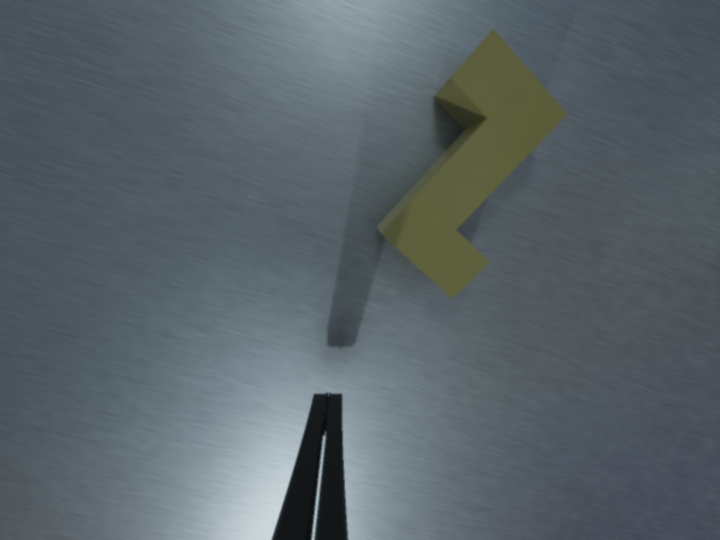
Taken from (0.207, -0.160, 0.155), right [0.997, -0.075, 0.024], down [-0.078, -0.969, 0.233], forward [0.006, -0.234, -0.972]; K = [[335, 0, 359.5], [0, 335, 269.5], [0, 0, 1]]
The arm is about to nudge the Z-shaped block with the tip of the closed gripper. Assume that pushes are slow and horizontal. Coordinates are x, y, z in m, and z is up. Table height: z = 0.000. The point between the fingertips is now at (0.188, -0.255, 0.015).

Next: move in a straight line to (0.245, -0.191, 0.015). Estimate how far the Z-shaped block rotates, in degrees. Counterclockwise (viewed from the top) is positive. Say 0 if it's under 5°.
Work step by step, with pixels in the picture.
The push goes from (328, 400) to (447, 257).
In the picture, it goes mostly up.
The center of mass is at (460, 177).
The push's line passes right of the center of mass.
Pushing up, right of the center of mass, turns it counterclockwise.
Answer: 10
